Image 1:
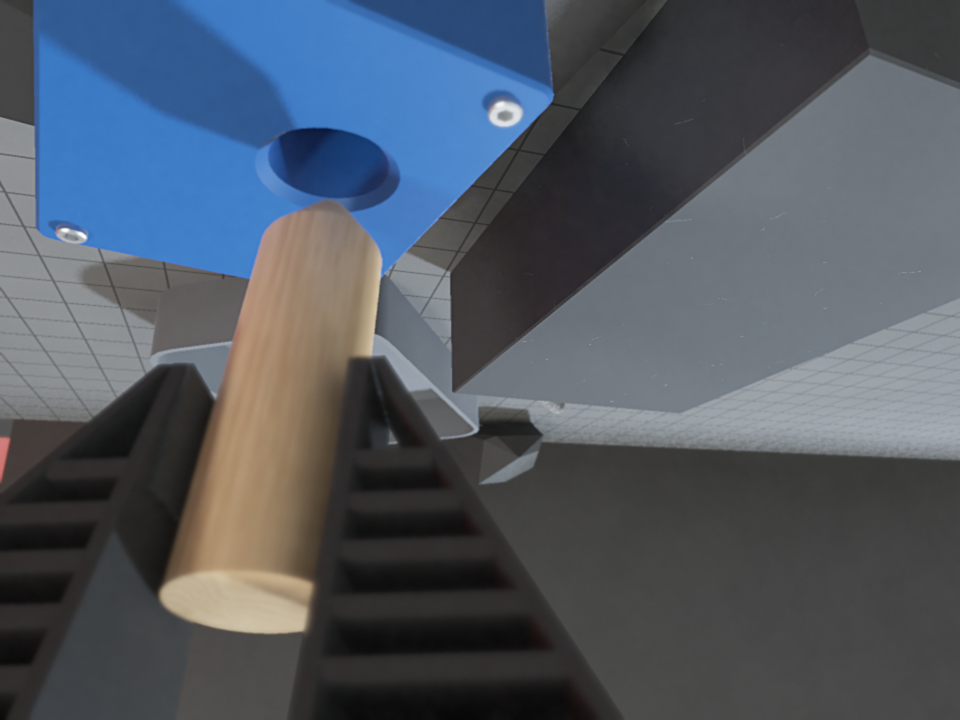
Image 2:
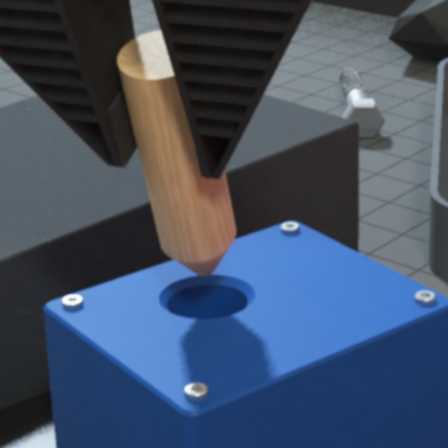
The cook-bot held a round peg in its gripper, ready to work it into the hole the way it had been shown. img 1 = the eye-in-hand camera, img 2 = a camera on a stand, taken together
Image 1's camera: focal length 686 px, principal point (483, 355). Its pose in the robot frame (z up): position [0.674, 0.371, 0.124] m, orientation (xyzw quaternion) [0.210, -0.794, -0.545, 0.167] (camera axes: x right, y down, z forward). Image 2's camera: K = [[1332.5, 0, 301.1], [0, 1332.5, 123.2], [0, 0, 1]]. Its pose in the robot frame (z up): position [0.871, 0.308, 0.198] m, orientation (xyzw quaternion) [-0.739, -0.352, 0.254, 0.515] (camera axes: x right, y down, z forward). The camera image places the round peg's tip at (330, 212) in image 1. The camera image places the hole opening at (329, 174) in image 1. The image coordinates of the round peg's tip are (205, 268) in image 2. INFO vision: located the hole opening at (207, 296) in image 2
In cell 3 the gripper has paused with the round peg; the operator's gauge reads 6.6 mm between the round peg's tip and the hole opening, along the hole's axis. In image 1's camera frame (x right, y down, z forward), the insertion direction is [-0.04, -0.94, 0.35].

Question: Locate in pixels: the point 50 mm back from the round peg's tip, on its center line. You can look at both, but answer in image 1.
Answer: (270, 519)
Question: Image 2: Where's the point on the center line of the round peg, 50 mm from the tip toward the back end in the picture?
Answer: (167, 90)
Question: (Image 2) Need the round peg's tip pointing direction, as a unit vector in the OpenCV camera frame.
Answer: [0.11, 0.78, 0.61]
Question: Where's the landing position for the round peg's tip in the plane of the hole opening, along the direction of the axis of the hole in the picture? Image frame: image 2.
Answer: (206, 295)
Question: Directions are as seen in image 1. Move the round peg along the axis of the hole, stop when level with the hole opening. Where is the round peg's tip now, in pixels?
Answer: (332, 175)
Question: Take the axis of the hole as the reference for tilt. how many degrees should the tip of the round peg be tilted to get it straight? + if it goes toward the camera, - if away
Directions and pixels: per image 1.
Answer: +18°
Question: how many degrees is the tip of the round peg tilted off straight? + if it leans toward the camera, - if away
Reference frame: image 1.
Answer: -18°
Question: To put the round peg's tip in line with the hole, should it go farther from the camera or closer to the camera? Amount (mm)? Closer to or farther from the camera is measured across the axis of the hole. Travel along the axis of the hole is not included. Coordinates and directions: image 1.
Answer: closer, 0.3 mm
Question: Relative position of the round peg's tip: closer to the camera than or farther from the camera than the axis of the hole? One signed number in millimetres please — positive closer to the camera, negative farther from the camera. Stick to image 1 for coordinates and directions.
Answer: -0.3
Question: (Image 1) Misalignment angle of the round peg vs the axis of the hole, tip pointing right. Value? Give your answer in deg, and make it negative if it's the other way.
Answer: 5
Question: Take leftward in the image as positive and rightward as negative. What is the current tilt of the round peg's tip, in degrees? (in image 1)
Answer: -5°
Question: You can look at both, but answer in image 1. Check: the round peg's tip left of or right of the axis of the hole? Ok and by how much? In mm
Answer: right, 0.5 mm
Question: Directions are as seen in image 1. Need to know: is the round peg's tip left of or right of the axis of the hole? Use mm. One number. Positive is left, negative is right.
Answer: -0.5
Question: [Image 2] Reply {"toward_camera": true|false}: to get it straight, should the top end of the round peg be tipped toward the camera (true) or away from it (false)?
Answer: {"toward_camera": false}
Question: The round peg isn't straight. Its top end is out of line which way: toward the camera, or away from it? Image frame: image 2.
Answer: toward
